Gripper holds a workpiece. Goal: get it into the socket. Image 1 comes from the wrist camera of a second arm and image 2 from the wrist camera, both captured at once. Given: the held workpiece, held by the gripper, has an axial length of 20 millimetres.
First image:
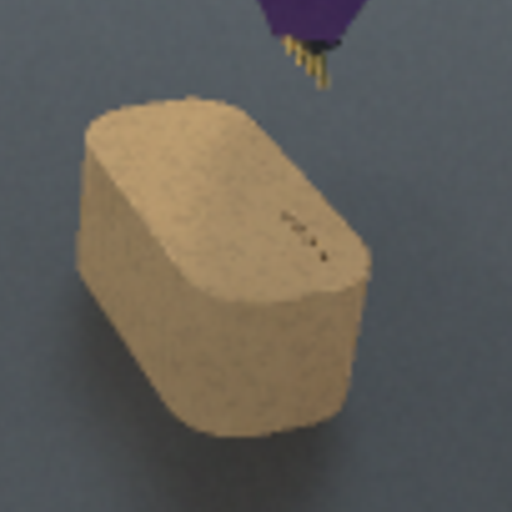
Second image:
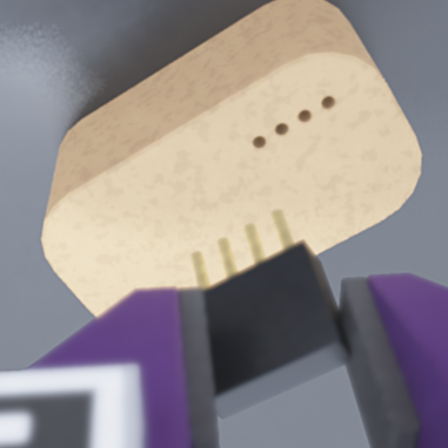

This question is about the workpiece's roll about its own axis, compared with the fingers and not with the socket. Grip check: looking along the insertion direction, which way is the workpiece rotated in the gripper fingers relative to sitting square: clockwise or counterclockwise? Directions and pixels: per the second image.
Counterclockwise
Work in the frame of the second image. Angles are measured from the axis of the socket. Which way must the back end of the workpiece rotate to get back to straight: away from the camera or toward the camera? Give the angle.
Toward the camera, 15°
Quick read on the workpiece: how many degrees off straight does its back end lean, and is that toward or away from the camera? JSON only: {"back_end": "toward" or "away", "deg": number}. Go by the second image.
{"back_end": "away", "deg": 15}
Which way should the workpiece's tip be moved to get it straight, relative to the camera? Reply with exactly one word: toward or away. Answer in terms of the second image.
away
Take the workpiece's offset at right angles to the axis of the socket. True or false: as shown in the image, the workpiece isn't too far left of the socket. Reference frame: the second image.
False
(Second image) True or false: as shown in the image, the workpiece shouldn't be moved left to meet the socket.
True
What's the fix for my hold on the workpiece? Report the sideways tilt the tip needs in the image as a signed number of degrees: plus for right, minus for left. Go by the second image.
4°
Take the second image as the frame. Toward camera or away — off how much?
0.8 mm away from the camera.
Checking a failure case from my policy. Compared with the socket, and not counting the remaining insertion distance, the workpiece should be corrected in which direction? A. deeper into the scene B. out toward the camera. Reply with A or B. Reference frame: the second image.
B
